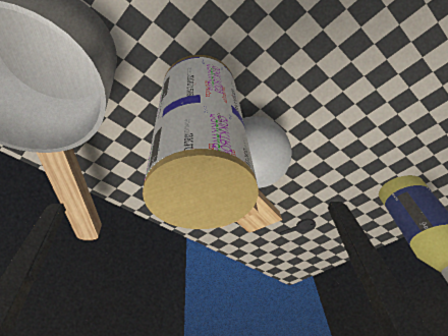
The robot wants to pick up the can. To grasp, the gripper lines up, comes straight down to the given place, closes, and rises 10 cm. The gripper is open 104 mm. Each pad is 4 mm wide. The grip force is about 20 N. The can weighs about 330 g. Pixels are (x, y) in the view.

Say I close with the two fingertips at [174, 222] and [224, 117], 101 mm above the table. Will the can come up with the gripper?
Yes.
